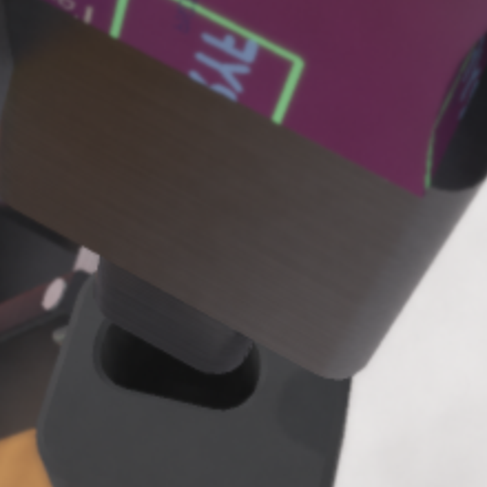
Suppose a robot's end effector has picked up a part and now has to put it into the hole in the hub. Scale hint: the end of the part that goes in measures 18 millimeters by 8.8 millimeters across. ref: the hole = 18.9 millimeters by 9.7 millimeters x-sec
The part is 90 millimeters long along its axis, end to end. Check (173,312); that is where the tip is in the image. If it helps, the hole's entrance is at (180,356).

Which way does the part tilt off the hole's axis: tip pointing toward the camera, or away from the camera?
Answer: Away
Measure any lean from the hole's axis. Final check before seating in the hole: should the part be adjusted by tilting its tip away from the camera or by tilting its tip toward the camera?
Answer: It should be adjusted by tilting its tip 2° toward the camera.
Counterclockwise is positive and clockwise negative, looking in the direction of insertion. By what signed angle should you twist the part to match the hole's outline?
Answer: +13°
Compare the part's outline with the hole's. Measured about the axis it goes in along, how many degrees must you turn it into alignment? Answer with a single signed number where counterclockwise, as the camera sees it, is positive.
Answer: +13 degrees
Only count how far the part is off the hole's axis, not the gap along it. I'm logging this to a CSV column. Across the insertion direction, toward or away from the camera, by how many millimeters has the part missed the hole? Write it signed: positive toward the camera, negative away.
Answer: 1.6
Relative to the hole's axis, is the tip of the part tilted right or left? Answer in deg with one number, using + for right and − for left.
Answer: -9
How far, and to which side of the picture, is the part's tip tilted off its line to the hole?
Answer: 9° to the left
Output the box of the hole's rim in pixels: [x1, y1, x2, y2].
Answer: [99, 307, 261, 407]
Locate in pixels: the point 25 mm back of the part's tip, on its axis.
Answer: (204,215)
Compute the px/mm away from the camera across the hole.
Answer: 8.4
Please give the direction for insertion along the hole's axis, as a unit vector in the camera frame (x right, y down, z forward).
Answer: [-0.01, 0.59, 0.81]
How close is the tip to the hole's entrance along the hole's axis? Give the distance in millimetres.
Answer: 17.4 mm
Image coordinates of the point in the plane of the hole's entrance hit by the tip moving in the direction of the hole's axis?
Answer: (181,369)
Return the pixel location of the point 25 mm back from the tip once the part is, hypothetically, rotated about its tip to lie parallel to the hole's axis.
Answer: (160,211)
